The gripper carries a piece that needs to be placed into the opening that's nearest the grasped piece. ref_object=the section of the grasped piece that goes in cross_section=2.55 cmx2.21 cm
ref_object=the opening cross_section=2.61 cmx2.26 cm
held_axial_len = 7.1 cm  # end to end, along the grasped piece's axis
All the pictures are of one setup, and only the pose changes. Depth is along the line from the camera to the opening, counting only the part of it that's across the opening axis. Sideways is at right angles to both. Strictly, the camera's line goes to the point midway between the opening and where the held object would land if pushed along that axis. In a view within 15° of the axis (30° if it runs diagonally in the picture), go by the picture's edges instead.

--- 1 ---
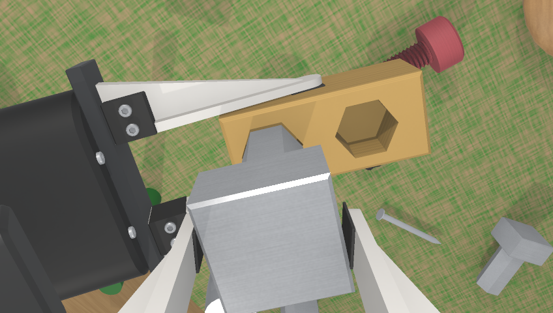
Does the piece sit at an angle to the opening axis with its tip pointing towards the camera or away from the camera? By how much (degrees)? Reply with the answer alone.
away, 1°
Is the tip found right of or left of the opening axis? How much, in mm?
0.0 mm
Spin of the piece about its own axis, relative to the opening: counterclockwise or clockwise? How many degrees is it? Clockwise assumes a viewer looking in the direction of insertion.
0°
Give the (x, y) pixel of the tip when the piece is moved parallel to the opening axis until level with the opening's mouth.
(272, 151)
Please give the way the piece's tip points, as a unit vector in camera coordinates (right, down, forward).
[-0.02, -0.36, 0.93]

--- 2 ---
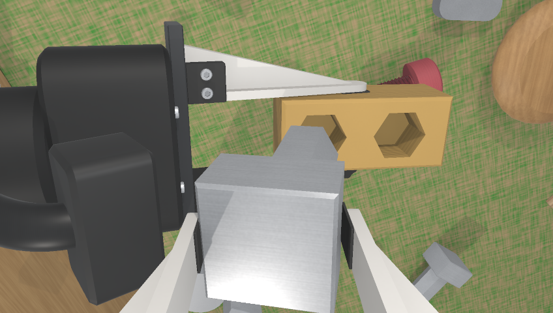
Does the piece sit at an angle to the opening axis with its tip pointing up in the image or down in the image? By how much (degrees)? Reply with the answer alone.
up, 1°
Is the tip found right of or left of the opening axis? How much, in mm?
left, 11.8 mm
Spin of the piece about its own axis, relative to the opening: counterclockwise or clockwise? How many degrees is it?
counterclockwise, 2°
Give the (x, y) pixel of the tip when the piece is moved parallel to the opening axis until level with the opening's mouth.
(295, 131)
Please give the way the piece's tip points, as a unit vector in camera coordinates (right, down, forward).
[0.21, -0.37, 0.90]

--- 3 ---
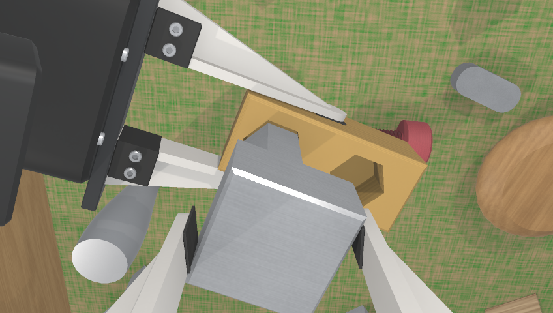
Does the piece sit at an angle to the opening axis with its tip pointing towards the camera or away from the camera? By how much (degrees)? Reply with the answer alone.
0°
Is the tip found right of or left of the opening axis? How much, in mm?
left, 0.1 mm
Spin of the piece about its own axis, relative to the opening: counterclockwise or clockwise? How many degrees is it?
0°
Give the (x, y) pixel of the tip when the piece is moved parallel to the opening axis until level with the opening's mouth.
(272, 149)
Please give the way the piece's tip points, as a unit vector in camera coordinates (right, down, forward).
[-0.01, -0.37, 0.93]

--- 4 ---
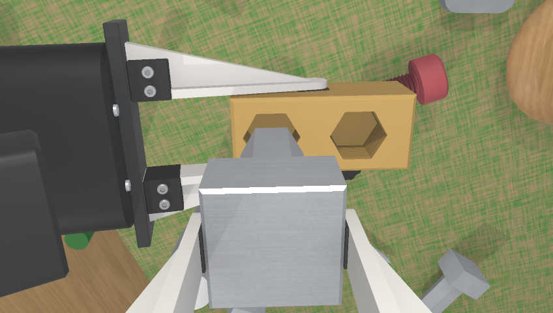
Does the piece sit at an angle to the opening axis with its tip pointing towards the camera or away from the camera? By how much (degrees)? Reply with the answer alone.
0°
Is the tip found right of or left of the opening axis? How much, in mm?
0.0 mm
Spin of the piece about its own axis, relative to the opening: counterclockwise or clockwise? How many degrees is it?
0°
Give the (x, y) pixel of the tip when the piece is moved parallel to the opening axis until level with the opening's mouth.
(271, 137)
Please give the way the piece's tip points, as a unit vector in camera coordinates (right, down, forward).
[-0.02, -0.36, 0.93]

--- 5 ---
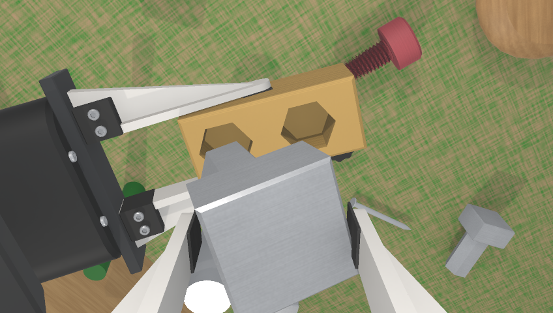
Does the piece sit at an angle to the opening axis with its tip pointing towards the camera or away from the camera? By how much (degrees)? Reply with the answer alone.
away, 12°
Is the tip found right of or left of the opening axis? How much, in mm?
right, 3.6 mm
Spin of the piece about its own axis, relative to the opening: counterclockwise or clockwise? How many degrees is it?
counterclockwise, 1°
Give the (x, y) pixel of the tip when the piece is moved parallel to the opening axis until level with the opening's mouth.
(234, 146)
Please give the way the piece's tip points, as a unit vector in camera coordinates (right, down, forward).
[-0.30, -0.23, 0.92]

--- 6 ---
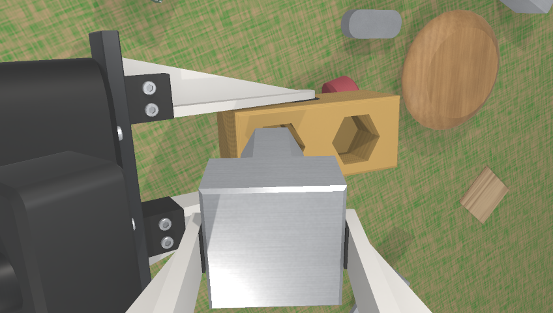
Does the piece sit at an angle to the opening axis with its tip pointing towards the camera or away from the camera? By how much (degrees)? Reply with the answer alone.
away, 14°
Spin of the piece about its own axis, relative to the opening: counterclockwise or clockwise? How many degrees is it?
0°
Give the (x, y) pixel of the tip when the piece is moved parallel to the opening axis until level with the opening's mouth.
(264, 149)
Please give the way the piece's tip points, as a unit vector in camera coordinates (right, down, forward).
[-0.02, -0.36, 0.93]

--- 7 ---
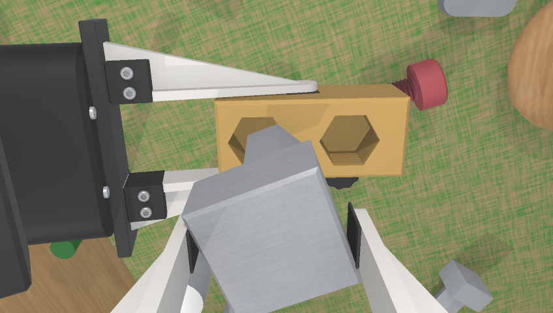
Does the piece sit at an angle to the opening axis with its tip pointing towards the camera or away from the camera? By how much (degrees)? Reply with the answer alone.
towards, 1°
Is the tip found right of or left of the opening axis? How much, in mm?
right, 6.3 mm
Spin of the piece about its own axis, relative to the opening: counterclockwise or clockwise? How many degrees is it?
counterclockwise, 20°
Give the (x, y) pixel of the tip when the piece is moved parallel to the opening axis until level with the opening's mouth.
(272, 145)
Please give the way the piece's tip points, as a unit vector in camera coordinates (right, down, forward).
[-0.02, -0.36, 0.93]

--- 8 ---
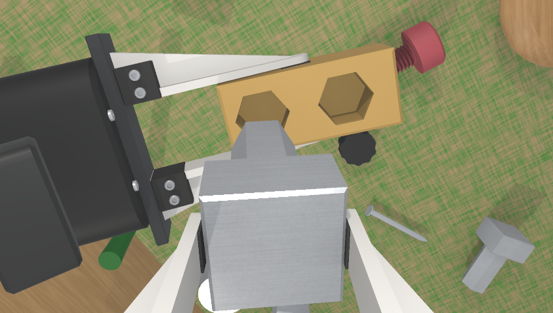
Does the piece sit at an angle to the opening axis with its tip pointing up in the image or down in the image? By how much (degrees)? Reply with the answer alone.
up, 6°
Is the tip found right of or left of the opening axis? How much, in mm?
right, 0.8 mm
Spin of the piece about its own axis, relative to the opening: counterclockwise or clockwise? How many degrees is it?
clockwise, 10°
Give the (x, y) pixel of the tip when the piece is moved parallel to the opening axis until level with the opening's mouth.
(264, 128)
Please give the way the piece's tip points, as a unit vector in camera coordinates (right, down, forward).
[-0.08, -0.41, 0.91]
